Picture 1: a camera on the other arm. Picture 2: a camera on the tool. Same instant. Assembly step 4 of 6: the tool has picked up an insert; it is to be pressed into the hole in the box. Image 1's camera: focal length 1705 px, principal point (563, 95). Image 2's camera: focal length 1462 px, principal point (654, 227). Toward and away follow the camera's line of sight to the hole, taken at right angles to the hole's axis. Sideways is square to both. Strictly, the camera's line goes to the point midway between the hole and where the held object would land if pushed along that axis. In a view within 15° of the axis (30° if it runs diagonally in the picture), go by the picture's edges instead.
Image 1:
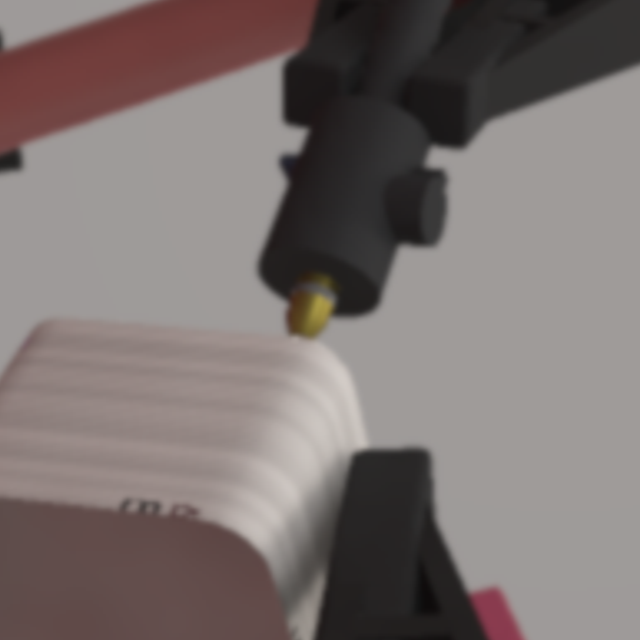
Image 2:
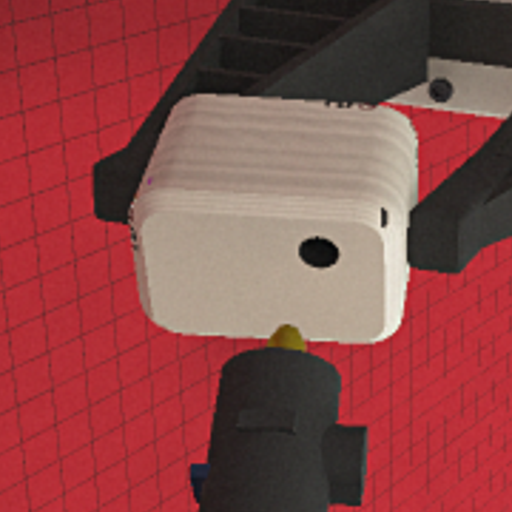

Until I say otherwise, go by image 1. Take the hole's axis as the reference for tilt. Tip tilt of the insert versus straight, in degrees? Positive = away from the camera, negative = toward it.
+15°

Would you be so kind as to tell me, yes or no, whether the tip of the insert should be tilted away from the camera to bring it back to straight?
No

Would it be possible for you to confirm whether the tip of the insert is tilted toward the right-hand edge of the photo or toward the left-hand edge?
It is tilted toward the right-hand edge.

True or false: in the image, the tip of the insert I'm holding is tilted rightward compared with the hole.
True

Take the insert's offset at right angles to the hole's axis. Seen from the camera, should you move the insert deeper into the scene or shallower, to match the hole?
Deeper
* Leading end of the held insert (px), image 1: (299, 338)
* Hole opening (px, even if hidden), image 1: (283, 440)
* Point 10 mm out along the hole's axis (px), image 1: (319, 364)
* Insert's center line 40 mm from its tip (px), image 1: (409, 26)
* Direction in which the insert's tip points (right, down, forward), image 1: [-0.21, 0.78, -0.59]
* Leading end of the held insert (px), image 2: (288, 330)
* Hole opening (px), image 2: (319, 252)
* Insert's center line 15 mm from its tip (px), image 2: (272, 451)
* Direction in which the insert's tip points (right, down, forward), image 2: [-0.04, -0.80, 0.60]
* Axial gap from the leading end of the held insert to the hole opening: 10.9 mm
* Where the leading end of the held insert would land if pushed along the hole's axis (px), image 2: (303, 268)
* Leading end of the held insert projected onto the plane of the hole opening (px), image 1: (258, 420)

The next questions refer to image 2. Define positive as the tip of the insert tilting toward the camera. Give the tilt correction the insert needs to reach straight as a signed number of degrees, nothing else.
-15

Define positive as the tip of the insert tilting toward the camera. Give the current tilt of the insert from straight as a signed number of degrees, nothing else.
15
